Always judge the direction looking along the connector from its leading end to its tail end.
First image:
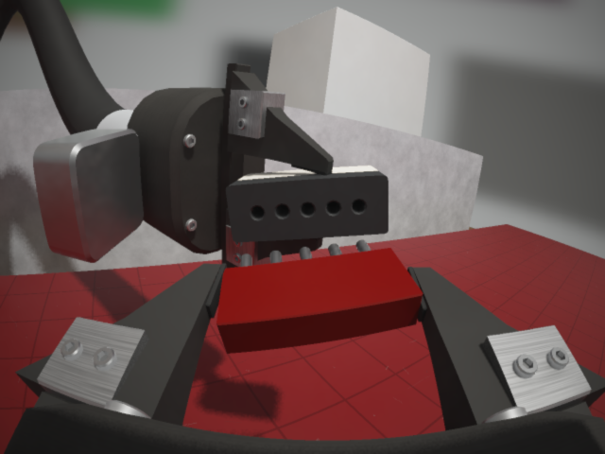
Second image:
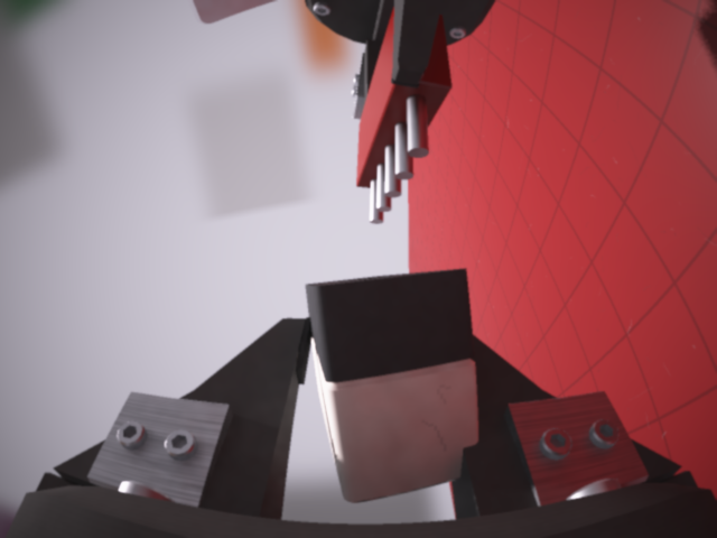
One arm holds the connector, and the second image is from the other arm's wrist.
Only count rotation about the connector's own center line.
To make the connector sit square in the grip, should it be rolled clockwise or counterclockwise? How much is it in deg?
counterclockwise, 3°
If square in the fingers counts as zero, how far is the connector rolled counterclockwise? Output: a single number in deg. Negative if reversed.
-3
